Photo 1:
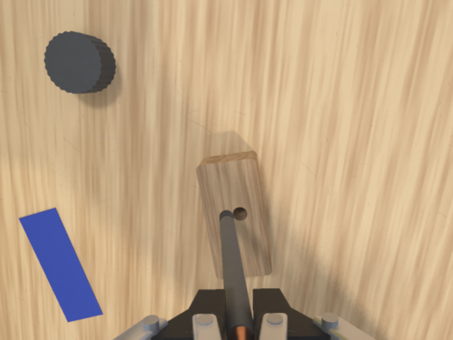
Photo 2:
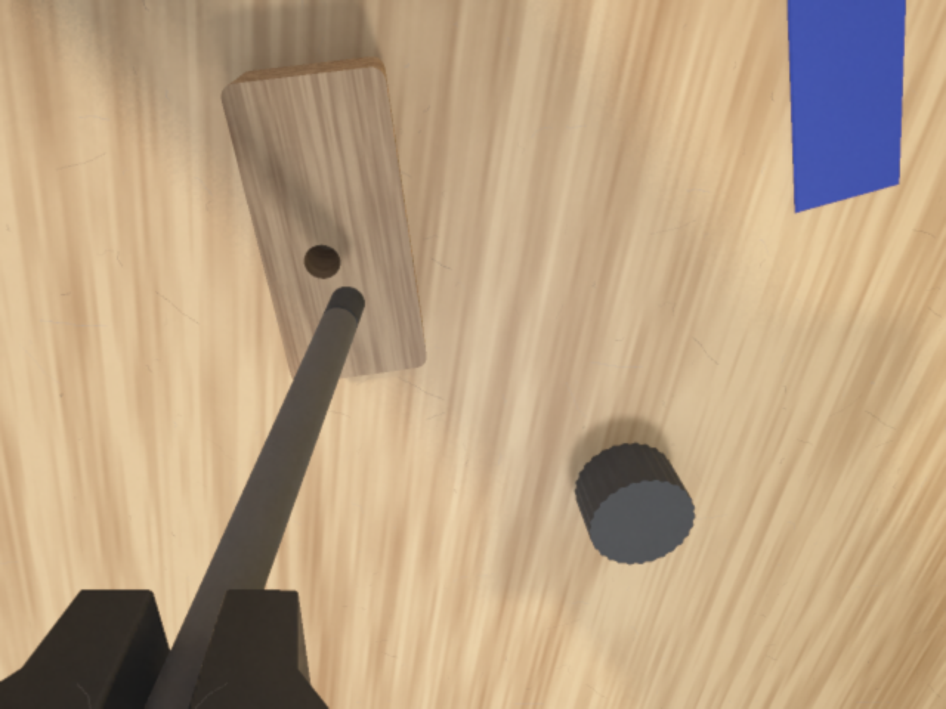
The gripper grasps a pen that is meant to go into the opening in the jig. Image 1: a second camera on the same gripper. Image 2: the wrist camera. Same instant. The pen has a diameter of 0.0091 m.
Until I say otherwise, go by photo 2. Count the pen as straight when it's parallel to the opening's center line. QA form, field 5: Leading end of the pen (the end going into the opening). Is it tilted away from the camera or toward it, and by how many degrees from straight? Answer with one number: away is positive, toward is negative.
-5°
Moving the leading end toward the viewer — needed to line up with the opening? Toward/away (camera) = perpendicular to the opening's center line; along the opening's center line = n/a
yes
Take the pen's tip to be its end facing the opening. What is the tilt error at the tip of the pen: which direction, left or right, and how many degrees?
Right, 8°
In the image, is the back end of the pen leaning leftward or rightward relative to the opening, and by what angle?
Leftward, 8°
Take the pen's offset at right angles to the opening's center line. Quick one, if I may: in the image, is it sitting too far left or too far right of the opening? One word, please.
right
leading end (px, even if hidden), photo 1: [226, 216]
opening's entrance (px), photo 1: [240, 213]
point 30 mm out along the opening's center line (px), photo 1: [236, 232]
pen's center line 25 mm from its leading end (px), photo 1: [227, 230]
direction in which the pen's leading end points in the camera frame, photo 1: [-0.04, -0.19, 0.98]
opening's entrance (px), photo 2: [322, 262]
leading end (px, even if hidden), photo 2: [348, 300]
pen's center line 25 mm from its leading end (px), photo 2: [329, 348]
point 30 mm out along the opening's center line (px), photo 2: [313, 305]
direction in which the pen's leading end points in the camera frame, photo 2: [0.04, -0.52, 0.86]
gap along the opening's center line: 1.63 cm
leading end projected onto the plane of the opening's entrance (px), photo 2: [350, 277]
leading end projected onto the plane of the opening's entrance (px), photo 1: [228, 207]
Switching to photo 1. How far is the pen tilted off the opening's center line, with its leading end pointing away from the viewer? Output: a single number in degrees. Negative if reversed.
5
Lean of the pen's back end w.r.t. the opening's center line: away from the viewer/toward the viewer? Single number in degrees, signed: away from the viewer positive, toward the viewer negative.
-5
